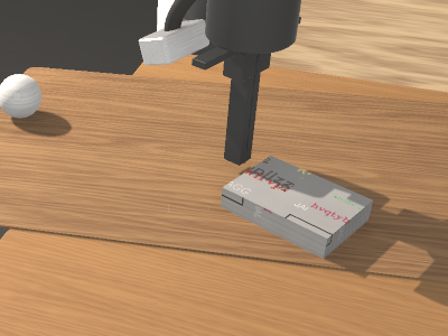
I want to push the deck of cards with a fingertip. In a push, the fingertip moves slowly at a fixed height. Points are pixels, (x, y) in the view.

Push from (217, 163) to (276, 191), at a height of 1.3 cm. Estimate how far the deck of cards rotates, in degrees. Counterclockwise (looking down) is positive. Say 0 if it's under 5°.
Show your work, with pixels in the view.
In the view, it goes mostly right.
The center of mass is at (295, 203).
The push's line passes through the center of mass.
Pushing right, through the center of mass, slides it with almost no turn.
Answer: 0
